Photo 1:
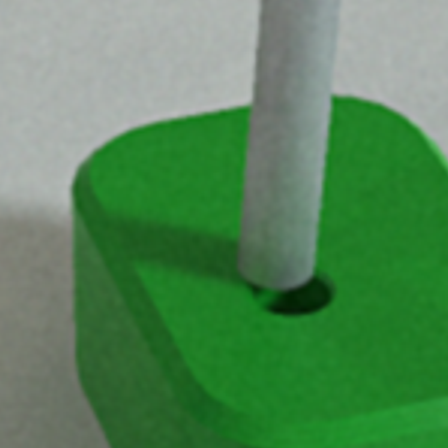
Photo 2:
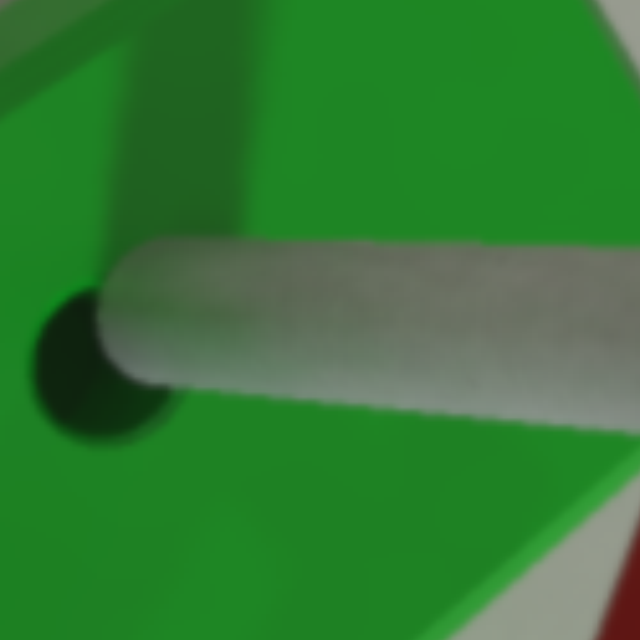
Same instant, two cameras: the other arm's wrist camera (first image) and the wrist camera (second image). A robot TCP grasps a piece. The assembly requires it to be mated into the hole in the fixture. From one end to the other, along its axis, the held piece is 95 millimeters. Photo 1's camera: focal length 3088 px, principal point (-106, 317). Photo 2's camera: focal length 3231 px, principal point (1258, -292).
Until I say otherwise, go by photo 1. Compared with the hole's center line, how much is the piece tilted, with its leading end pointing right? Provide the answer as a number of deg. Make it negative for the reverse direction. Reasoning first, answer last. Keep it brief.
Leading end at (275, 266)
20 mm back along its center line: (293, 80)
If it were straight, that would be at (278, 80)
The difference has a component of 14.7 px right
At about 11.43 px/mm, that's 14.7 / 11.43 = 1.3 mm
Its rear end leans asin(1.3 / 20) = 4° that way, so its leading end points left
Answer: -4
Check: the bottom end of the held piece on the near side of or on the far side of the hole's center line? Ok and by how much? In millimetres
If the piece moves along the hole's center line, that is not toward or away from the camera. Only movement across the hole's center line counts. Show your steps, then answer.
Photo 1: leading end at (275, 266), hole at (291, 289)
Photo 2: leading end at (168, 310), hole at (112, 359)
Let g be the gap along the axis, d the offset away from photo 1's camera, and s the offset to the right in photo 1
s ≈ -1.5 mm
In photo 1 it looks 2.1 mm out along the axis: 0.81 g + 0.58 d = 2.1
In photo 2 it looks 2.6 mm out along the axis: 0.38 g + 0.9 d + 0.21 s = 2.6
Solving: g = 0.4 mm, d = 3.1 mm
Answer: Far side, 3.1 mm
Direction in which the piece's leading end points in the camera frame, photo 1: [-0.01, 0.81, 0.59]
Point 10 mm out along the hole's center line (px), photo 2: (202, 354)
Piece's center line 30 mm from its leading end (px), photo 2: (485, 330)
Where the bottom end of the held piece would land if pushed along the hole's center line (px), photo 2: (165, 310)
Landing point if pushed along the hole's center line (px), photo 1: (275, 270)
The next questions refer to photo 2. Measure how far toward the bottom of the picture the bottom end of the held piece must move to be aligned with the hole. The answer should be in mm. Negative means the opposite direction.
2.1
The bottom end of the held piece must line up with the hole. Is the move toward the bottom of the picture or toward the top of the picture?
Down
